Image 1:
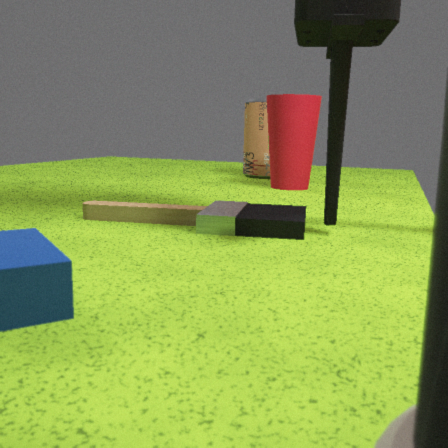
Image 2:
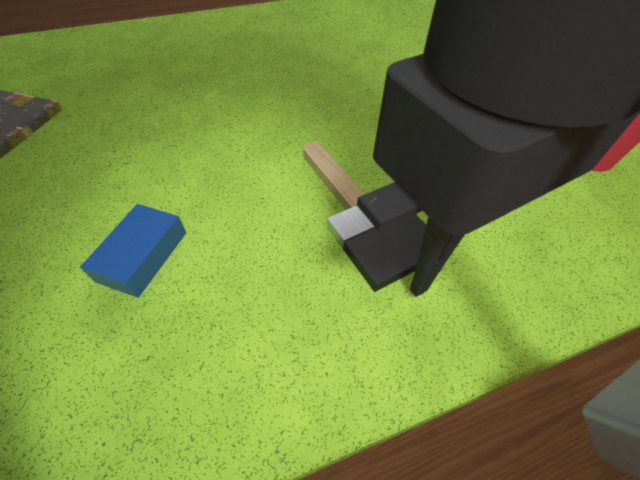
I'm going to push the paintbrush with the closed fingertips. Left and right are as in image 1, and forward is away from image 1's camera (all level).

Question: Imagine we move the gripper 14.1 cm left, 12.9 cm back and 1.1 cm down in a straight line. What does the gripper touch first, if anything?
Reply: The paintbrush
